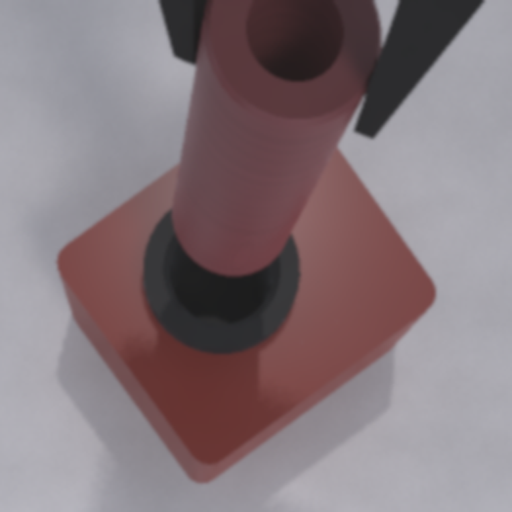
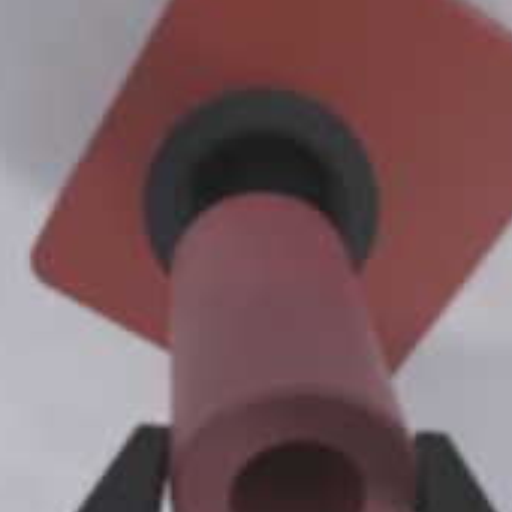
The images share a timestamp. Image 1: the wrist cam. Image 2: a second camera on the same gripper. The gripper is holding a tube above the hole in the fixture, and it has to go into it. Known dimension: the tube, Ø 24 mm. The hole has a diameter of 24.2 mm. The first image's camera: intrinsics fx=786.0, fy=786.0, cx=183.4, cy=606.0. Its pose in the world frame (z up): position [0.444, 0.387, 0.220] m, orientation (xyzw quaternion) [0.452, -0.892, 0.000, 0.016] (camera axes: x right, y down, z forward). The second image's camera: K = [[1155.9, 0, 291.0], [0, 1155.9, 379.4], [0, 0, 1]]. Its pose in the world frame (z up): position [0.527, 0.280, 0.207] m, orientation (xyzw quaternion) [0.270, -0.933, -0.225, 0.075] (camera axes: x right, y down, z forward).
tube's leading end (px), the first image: [232, 214]
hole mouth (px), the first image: [222, 269]
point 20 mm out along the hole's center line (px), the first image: [229, 229]
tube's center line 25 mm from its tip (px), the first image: [255, 146]
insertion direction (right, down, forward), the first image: [-0.03, -0.01, 1.00]
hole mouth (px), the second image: [261, 212]
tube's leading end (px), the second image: [260, 278]
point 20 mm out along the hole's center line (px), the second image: [260, 260]
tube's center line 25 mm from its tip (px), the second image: [274, 363]
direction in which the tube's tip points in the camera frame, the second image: [-0.09, -0.47, 0.88]
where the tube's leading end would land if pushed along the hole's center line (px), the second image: [261, 212]
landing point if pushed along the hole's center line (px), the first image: [221, 269]
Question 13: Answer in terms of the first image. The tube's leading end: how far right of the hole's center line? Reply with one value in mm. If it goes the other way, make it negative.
0.0
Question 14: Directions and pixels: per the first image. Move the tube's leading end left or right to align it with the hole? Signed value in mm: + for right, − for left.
0.0
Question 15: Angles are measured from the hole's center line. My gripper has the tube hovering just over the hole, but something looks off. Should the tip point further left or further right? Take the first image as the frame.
Further right.
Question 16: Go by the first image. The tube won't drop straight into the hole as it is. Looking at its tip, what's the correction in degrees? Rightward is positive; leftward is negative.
+4°
